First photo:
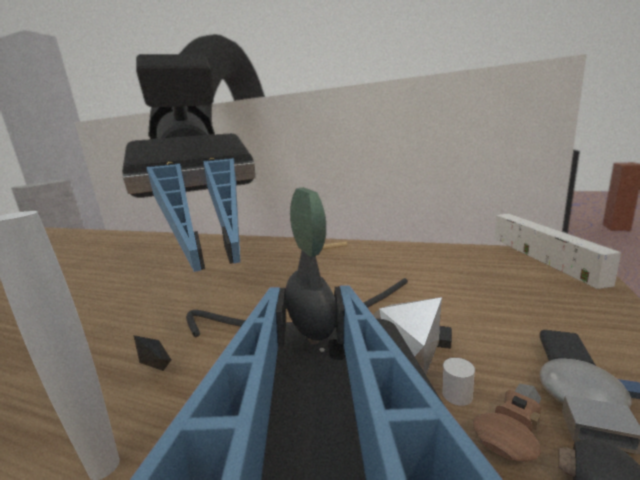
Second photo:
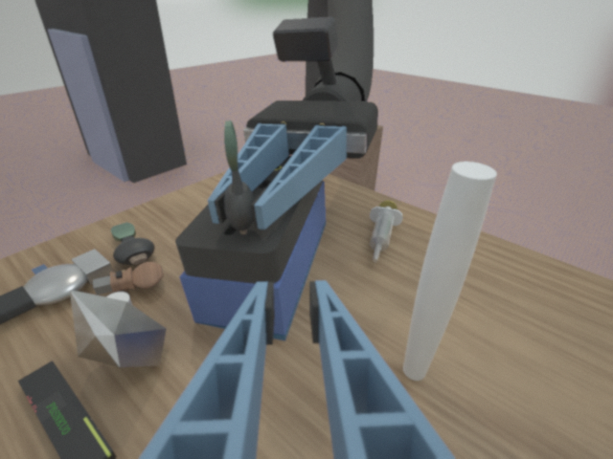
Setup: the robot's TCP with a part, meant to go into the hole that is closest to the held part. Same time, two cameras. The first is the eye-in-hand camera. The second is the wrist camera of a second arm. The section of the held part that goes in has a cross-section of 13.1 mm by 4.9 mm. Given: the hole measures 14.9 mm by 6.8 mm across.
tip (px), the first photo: [311, 337]
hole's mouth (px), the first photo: [336, 349]
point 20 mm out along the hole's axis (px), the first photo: [336, 307]
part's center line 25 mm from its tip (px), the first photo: [309, 286]
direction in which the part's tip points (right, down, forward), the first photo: [0.01, 0.94, 0.34]
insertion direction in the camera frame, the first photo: [0.00, 0.96, 0.30]
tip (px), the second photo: [243, 230]
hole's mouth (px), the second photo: [232, 228]
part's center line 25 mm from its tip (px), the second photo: [238, 193]
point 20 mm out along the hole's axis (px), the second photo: [226, 201]
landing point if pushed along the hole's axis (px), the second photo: [244, 234]
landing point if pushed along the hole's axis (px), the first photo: [311, 344]
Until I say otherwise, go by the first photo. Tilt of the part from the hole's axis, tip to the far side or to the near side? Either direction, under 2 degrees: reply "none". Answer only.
far side
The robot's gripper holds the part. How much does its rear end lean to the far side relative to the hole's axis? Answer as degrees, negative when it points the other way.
-3
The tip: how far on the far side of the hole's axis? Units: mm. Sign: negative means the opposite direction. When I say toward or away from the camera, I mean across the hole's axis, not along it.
3.8
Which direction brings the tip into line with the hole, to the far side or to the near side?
near side
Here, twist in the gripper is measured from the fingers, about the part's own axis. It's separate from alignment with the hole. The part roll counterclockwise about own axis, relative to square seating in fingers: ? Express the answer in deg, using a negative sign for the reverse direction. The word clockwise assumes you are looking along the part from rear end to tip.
27
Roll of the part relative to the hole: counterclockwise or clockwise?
counterclockwise
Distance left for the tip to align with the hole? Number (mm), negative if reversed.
-10.9
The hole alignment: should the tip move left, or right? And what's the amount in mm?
10.9 mm right
